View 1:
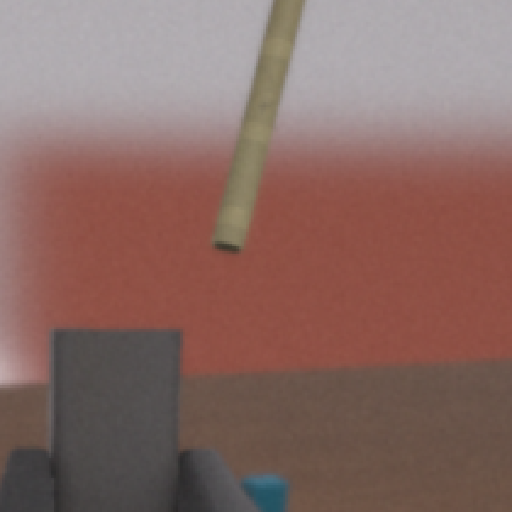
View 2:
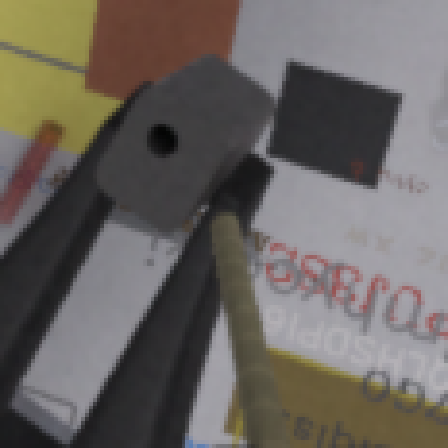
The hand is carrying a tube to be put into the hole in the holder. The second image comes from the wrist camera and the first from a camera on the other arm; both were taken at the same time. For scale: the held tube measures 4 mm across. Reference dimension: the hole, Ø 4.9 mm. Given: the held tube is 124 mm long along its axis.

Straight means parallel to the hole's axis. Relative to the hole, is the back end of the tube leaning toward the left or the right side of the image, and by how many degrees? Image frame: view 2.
Toward the right side, 17 degrees
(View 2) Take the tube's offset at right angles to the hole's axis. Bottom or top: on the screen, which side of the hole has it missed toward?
bottom
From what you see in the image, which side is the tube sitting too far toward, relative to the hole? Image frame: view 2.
The right
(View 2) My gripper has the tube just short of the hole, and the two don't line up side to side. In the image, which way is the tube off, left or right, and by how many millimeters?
Right, 12.3 mm
